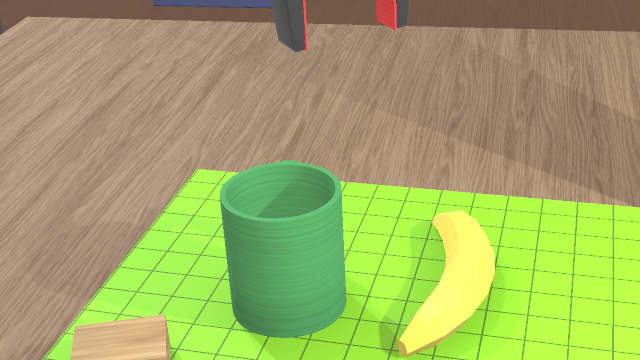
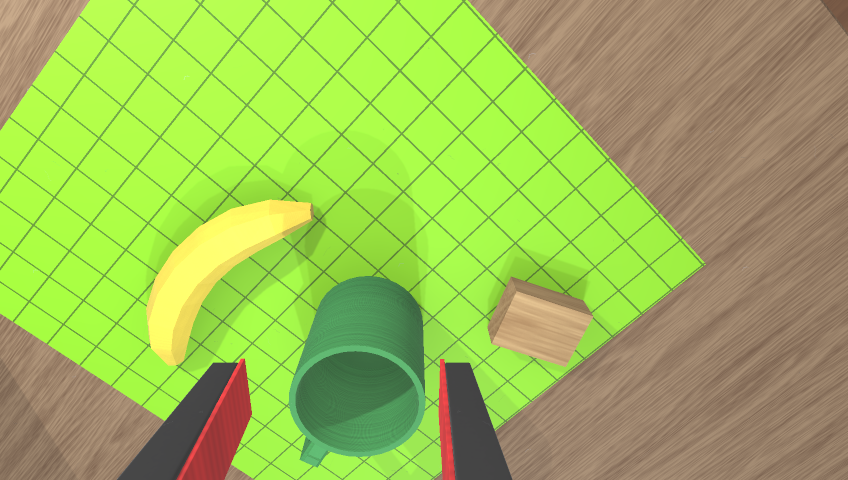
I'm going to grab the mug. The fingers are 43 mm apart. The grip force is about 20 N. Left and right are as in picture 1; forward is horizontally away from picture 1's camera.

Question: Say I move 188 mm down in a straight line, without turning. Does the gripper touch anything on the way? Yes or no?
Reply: No
